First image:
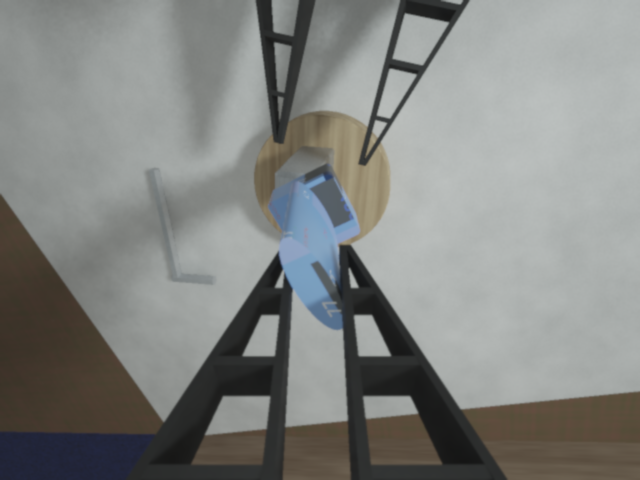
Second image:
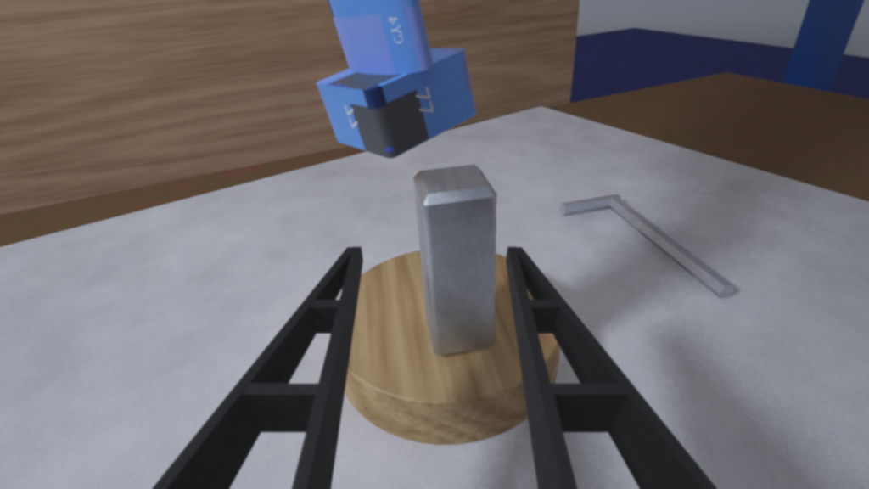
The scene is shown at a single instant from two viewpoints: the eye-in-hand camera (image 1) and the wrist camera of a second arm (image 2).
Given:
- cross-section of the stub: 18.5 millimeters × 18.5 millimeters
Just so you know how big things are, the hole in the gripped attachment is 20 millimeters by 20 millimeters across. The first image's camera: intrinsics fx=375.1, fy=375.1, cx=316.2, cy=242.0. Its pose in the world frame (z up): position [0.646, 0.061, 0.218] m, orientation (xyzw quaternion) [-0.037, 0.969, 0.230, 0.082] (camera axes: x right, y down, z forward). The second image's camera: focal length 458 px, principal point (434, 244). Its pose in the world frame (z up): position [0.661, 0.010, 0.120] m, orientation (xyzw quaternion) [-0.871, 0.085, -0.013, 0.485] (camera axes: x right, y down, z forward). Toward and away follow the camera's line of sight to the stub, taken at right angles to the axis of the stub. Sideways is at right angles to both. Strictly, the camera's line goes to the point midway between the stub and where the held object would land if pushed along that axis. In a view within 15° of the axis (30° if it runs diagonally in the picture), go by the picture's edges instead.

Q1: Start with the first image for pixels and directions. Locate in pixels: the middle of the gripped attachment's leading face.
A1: (314, 204)
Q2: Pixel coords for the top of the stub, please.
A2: (295, 195)
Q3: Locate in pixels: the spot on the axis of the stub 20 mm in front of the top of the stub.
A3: (283, 213)
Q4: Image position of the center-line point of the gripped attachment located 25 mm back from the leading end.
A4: (314, 232)
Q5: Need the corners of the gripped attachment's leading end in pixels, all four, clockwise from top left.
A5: (270, 191), (329, 161), (357, 217), (301, 243)
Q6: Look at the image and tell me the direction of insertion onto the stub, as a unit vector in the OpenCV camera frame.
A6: [0.18, -0.44, 0.88]
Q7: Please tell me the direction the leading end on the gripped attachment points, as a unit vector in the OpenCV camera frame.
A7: [0.00, -0.45, 0.89]
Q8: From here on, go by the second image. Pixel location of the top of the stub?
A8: (452, 178)
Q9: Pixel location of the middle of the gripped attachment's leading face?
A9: (405, 128)
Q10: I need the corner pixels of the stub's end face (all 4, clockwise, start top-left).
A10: (419, 170), (474, 163), (489, 186), (427, 194)
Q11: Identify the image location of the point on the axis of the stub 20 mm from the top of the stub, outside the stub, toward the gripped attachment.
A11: (449, 97)
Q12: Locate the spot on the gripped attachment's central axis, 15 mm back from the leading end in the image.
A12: (386, 60)
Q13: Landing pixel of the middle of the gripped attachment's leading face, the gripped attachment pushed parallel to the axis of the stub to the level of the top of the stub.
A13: (410, 187)
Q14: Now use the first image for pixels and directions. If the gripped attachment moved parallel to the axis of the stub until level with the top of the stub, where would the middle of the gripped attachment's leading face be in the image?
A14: (321, 191)
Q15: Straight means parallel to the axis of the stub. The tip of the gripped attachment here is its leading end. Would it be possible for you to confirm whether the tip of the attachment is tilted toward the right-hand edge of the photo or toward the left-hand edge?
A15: It is tilted toward the left-hand edge.
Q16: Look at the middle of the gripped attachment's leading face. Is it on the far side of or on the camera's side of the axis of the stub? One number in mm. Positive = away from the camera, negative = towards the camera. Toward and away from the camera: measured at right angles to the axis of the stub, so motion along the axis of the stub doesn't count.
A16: -7.5
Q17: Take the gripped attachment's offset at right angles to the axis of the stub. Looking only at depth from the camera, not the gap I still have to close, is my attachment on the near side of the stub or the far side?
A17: It's on the near side.
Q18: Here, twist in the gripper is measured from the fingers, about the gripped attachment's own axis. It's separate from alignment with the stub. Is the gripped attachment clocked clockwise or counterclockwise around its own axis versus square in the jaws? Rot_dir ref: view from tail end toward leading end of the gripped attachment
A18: Counterclockwise
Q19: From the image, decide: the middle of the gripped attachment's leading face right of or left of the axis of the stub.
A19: Right
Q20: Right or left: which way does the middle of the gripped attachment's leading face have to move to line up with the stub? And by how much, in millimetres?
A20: 8.5 mm left
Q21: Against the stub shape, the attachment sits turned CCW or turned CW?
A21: CCW
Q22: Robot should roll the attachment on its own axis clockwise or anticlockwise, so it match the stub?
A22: clockwise
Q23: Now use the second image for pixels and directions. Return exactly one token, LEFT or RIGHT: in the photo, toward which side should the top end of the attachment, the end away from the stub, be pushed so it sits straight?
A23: RIGHT
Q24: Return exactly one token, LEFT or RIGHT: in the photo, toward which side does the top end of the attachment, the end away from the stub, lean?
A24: LEFT
